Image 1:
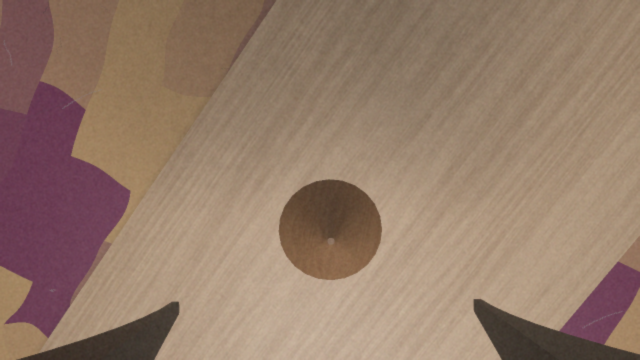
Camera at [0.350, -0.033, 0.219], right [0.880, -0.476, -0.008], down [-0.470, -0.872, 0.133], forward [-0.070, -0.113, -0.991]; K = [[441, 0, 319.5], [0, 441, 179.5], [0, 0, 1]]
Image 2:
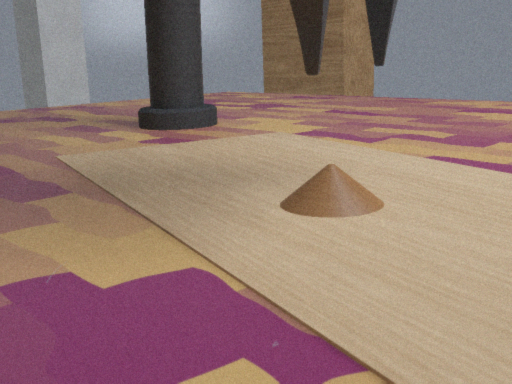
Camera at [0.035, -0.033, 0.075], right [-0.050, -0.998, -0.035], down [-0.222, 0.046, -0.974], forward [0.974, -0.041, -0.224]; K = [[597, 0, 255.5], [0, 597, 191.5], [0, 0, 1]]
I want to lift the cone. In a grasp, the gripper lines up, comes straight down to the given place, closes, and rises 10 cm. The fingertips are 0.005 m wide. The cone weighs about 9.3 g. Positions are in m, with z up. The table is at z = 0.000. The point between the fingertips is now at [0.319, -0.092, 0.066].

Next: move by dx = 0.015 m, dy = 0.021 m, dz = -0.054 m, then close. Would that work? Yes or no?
No

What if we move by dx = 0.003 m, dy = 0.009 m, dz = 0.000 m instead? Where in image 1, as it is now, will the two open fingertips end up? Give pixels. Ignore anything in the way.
[174, 280] and [470, 277]

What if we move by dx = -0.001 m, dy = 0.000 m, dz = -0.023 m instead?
[195, 284] and [453, 282]

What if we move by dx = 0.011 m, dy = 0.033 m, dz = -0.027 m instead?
[181, 202] and [440, 199]

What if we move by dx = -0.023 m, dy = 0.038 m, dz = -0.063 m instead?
[142, 211] and [356, 209]

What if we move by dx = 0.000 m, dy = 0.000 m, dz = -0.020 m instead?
[194, 286] and [457, 284]

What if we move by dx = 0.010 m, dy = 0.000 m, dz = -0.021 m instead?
[216, 274] and [478, 271]

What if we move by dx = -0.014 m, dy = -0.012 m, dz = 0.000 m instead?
[164, 351] and [453, 349]
